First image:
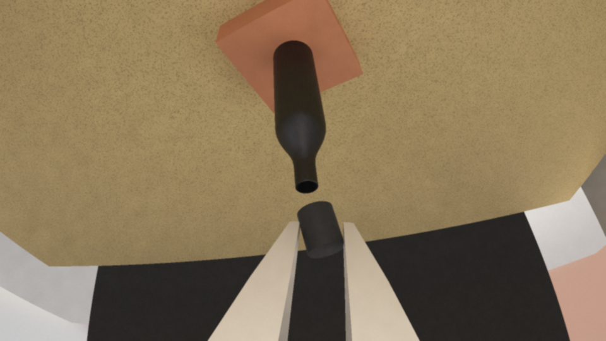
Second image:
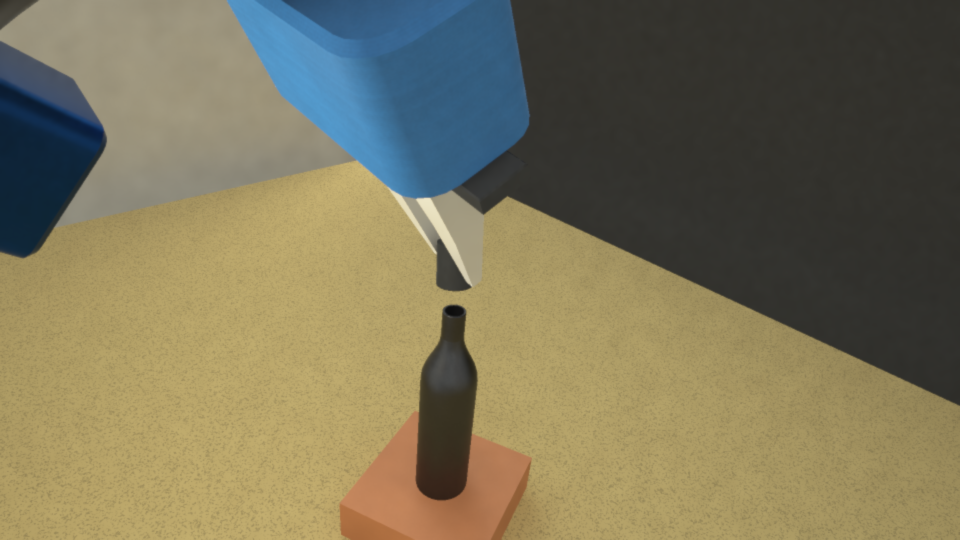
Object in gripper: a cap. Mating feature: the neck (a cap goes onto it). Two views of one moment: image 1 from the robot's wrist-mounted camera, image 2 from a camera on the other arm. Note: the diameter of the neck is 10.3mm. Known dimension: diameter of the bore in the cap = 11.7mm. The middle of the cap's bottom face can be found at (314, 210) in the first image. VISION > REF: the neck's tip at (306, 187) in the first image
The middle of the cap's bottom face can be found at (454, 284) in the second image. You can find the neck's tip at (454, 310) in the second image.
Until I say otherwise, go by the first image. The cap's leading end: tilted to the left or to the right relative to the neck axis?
Left
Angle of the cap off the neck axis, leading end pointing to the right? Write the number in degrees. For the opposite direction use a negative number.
-9
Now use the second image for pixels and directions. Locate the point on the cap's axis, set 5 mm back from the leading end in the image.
(455, 273)
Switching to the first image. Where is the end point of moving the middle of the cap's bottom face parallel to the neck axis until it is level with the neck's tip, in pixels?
(312, 188)
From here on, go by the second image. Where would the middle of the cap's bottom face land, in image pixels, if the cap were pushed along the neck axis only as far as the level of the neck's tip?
(452, 307)
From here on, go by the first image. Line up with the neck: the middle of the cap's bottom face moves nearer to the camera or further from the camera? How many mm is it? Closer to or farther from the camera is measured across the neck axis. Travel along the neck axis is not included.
1.0 mm nearer
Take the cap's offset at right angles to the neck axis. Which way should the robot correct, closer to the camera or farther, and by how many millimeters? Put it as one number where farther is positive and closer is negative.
-1.0 mm
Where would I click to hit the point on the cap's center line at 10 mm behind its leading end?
(320, 231)
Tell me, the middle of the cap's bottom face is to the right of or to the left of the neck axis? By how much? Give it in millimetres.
2.2 mm right
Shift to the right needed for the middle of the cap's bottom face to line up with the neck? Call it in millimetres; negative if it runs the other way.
-2.2
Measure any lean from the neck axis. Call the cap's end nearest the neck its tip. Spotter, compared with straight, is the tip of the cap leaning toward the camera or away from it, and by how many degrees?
Toward the camera, 5°
